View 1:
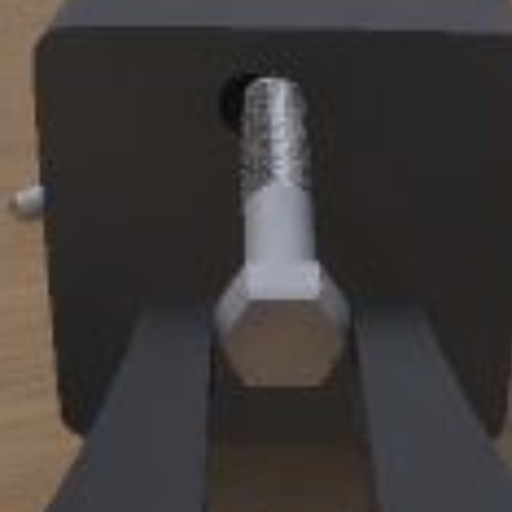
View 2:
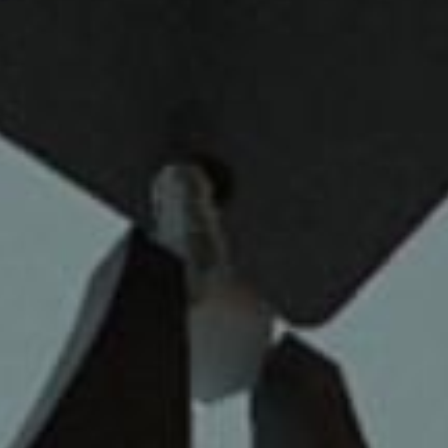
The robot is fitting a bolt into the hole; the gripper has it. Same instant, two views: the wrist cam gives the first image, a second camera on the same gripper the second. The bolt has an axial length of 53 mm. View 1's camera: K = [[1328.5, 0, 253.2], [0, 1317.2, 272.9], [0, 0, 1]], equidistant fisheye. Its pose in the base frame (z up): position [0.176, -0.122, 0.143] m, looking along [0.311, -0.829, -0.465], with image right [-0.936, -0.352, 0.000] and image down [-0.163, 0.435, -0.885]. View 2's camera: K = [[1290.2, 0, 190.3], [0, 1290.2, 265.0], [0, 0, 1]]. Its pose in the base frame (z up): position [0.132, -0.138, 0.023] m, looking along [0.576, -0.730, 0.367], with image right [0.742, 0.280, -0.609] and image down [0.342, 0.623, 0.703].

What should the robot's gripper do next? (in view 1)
Swing the bolt's rear end 3° left and 6° to the near side, pivoting on its tip. Shift the bolt 2.8 mm left and 1.6 mm to the far side. Then push it straight in.
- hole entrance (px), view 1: (252, 104)
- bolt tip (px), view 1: (273, 102)
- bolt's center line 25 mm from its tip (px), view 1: (277, 198)
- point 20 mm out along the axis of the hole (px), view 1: (244, 161)
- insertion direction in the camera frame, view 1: [0.04, -0.46, 0.88]
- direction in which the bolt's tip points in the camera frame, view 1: [-0.01, -0.56, 0.83]
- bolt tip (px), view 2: (181, 187)
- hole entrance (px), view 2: (202, 184)
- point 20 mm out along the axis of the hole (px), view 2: (209, 251)
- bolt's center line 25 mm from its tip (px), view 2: (193, 252)
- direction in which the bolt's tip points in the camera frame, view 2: [-0.07, -0.38, 0.92]
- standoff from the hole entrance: 2.4 mm
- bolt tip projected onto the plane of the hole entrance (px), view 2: (180, 180)
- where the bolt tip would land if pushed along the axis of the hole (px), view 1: (273, 95)
